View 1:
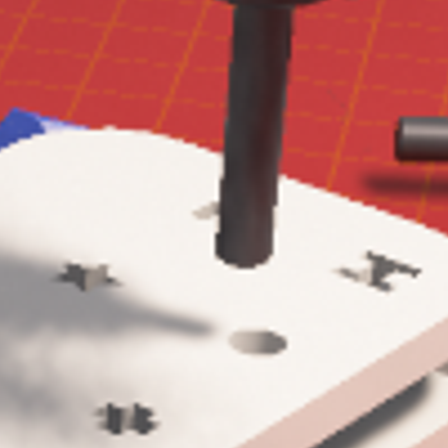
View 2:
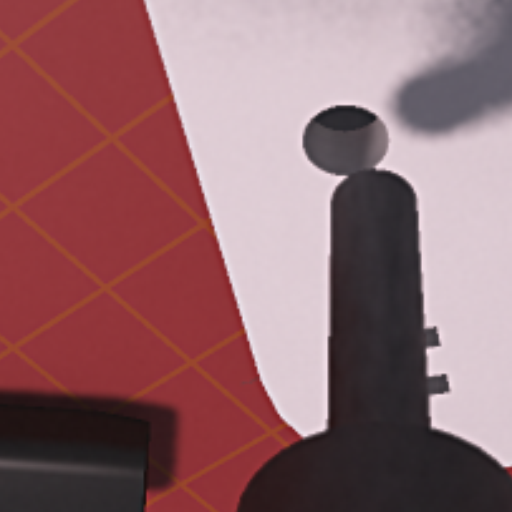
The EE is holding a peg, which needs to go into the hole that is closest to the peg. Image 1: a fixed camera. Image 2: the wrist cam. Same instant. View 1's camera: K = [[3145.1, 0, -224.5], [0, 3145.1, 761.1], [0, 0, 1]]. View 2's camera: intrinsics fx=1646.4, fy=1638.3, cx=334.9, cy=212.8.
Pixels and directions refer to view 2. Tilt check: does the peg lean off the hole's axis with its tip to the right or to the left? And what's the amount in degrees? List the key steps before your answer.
Tip at x=374, y=201
30 mm back along its center line: x=379, y=456
If it were straight, that would be at x=384, y=469
The difference has a component of 4.5 px to the left
At about 15.01 px/mm, that's 4.5 / 15.01 = 0.3 mm
Its tail end leans asin(0.3 / 30) = 1° that way, so its tip points to the right
Final answer: 1° right
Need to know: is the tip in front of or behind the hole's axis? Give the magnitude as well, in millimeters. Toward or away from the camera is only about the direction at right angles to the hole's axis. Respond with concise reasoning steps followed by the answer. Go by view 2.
View 2: tip at x=374, y=201, hole at x=345, y=141
View 1: tip at x=243, y=256, hole at x=257, y=342
Let g be the gap along the axis, d the offset away from view 2's camera, and s the offset to the right in view 2
s ≈ 2.2 mm
In view 2 it looks 5.0 mm out along the axis: 0.57 g + 0.82 d - 0.01 s = 5.0
In view 1 it looks 10.2 mm out along the axis: 0.89 g + 0.34 d + 0.3 s = 10.2
Solving: g = 11.4 mm, d = -1.8 mm
Final answer: 1.8 mm in front
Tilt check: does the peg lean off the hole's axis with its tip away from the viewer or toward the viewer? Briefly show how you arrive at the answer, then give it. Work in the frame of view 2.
Tip at x=374, y=201
30 mm back along its center line: x=379, y=456
If it were straight, that would be at x=384, y=469
The difference has a component of 13.1 px toward the viewer
At about 10.49 px/mm, that's 13.1 / 10.49 = 1.2 mm
Its tail end leans asin(1.2 / 30) = 2° that way, so its tip points away from the viewer
Final answer: away
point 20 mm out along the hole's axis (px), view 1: x=273, y=195
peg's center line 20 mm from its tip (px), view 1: x=255, y=107
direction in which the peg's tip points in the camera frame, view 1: [0.01, 0.80, 0.60]
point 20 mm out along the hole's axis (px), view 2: x=348, y=286
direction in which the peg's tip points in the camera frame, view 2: [0.01, -0.57, 0.82]
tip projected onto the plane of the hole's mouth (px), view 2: x=370, y=122
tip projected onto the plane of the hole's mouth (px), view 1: x=234, y=339
